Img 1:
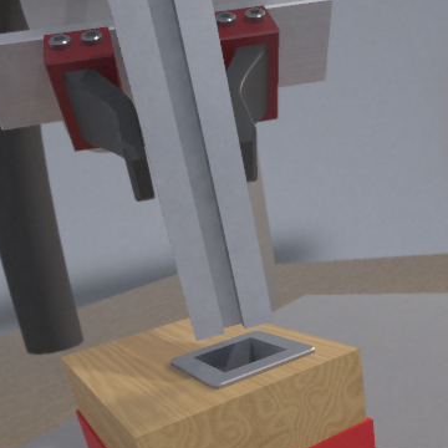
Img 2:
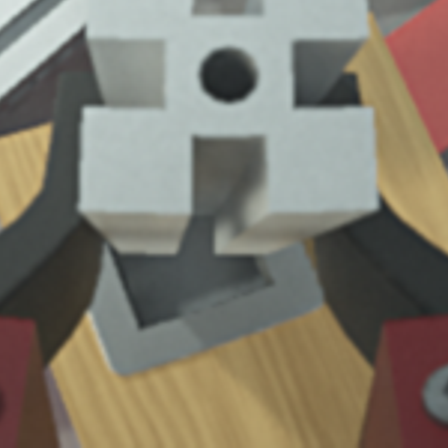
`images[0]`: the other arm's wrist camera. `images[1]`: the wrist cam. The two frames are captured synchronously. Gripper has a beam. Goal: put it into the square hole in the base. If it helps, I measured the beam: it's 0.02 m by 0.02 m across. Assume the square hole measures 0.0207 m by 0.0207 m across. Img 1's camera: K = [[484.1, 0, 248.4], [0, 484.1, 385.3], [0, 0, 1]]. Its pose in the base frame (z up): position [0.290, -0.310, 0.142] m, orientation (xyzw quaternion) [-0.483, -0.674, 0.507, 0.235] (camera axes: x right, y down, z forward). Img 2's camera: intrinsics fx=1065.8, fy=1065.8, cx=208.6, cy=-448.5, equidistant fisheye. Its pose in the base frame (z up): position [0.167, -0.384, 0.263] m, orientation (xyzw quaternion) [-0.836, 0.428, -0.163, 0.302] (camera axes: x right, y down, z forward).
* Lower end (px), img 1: (229, 322)
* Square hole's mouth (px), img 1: (239, 353)
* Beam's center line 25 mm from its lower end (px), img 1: (207, 226)
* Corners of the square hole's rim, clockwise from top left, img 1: (193, 357), (251, 337), (287, 349), (224, 372)
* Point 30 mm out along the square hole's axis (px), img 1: (219, 249)
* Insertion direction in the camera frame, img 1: [0.17, 0.91, 0.38]
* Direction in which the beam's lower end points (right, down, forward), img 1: [0.20, 0.91, 0.37]
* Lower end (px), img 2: (195, 184)
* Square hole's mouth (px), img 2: (182, 245)
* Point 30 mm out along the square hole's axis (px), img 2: (180, 234)
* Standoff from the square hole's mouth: 11.8 mm
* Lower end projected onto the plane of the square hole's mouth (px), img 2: (195, 193)
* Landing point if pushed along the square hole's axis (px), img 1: (237, 363)
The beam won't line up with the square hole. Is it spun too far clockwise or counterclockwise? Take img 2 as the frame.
It's spun 20° too far clockwise.
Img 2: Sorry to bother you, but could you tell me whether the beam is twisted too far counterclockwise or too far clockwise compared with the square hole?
Clockwise
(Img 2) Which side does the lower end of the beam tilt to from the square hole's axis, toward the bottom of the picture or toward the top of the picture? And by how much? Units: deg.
0 deg
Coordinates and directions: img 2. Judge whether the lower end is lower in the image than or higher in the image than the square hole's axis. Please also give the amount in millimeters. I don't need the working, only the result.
Higher, 8.3 mm
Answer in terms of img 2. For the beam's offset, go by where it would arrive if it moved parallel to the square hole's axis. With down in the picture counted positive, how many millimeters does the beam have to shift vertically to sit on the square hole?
8.3 mm
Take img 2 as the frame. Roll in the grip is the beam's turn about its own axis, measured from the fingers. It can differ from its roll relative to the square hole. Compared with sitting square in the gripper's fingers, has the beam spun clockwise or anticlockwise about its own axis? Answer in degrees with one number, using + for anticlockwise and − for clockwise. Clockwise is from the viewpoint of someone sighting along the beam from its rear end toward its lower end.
0
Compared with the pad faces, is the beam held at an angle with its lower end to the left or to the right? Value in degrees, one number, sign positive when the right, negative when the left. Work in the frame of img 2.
-2
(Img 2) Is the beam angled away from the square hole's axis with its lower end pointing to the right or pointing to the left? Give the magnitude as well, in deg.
Left, 2 deg
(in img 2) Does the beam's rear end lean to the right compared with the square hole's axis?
Yes
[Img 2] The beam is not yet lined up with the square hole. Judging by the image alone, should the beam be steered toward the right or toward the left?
Toward the left
